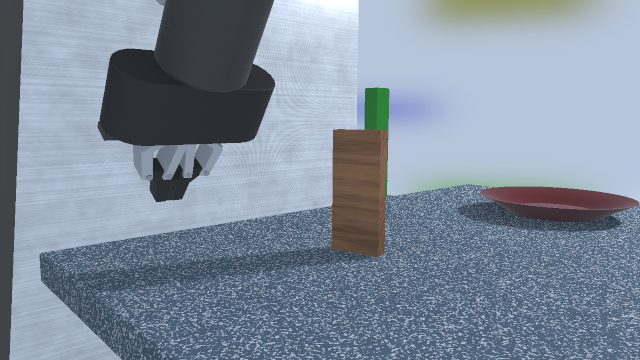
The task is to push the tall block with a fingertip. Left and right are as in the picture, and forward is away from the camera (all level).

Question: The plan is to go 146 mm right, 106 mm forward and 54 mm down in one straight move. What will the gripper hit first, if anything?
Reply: The tall block
